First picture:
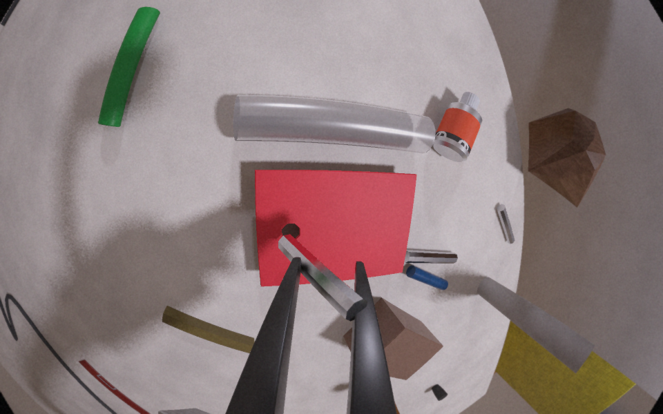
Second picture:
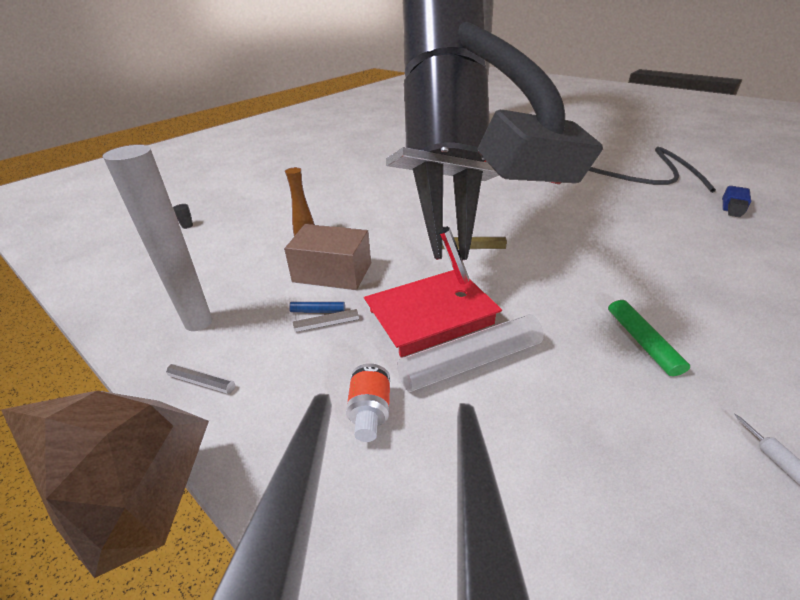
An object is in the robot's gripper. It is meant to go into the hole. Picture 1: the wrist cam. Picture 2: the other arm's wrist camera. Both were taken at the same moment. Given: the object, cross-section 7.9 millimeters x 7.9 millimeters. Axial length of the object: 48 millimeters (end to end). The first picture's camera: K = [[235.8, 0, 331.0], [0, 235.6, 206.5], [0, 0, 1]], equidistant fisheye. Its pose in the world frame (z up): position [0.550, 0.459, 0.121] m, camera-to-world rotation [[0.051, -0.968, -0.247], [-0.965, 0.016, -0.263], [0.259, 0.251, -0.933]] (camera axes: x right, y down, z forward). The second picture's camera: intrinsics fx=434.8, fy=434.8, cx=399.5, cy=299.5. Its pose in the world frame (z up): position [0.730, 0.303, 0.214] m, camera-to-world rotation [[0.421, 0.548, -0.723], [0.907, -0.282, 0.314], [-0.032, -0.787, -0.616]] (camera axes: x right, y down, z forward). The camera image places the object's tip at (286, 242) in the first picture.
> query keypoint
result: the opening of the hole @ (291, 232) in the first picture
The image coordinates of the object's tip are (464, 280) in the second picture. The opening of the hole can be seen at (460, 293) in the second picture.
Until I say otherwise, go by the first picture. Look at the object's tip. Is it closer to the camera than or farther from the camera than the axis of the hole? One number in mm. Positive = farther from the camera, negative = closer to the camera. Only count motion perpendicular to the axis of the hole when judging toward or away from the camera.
0.4
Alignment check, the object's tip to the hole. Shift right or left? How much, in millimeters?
Right, 3.1 mm
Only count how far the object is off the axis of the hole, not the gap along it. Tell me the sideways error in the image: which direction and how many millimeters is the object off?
Left, 3.1 mm
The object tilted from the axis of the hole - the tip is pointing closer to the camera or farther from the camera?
Closer
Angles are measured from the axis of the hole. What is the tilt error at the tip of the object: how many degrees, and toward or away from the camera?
9° toward the camera
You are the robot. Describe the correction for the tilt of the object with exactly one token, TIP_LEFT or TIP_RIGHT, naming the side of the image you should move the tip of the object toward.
TIP_RIGHT
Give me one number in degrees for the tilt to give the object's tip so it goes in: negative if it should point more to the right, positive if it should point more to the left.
-18°
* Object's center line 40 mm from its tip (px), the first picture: (340, 295)
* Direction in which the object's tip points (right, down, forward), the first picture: [-0.57, -0.31, 0.76]
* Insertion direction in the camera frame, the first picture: [-0.26, -0.25, 0.93]
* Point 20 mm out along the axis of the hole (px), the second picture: (462, 271)
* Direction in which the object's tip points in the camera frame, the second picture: [0.38, 0.69, 0.62]
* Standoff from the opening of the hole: 10.1 mm
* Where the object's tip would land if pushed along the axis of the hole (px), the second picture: (463, 291)
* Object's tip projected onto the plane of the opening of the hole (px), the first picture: (284, 234)
